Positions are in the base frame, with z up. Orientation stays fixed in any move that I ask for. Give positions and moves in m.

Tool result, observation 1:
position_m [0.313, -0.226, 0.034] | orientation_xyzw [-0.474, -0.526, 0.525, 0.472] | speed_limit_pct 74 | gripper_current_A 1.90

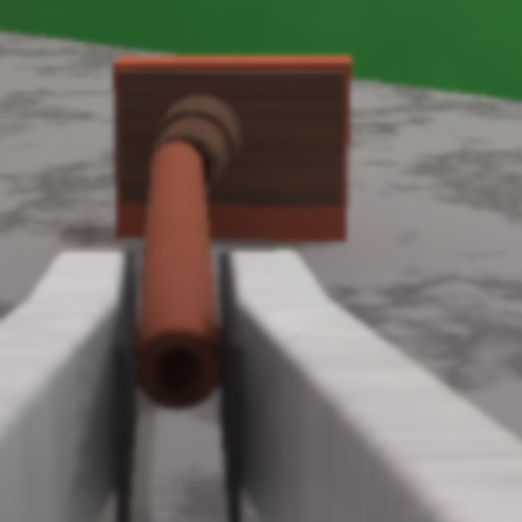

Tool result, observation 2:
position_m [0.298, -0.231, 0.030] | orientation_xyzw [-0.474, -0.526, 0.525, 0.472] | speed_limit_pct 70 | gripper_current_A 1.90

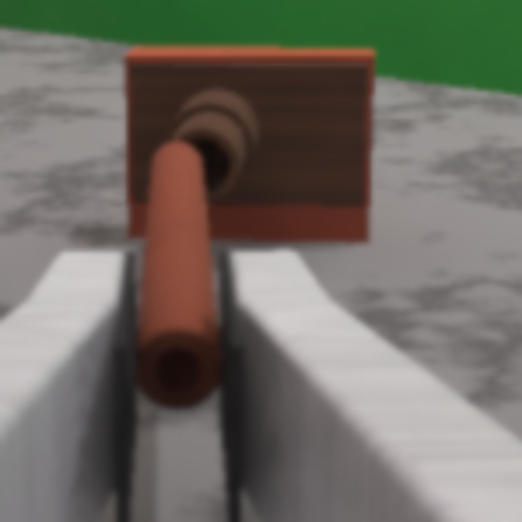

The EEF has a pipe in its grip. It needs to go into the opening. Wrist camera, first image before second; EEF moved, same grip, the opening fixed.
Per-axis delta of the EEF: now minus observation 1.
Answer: [-0.015, -0.005, -0.004]

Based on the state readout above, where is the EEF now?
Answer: [0.298, -0.231, 0.030]

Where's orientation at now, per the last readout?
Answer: [-0.474, -0.526, 0.525, 0.472]
